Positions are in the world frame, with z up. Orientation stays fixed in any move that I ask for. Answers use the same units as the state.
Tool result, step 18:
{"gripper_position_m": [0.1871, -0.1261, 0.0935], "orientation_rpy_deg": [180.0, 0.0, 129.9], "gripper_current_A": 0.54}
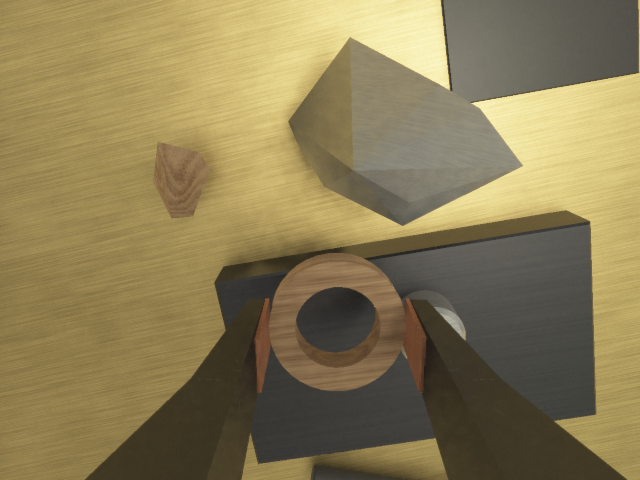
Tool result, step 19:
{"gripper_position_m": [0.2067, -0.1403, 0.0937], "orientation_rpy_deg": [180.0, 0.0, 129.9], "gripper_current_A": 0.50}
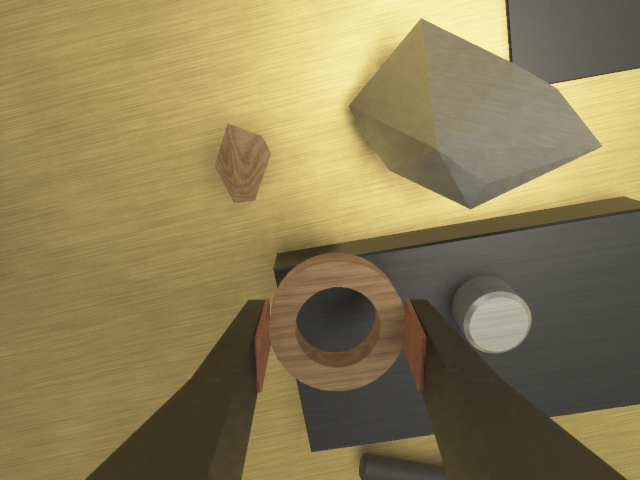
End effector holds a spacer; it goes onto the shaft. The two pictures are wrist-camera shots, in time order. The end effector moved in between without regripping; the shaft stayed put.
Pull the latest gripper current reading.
0.50 A
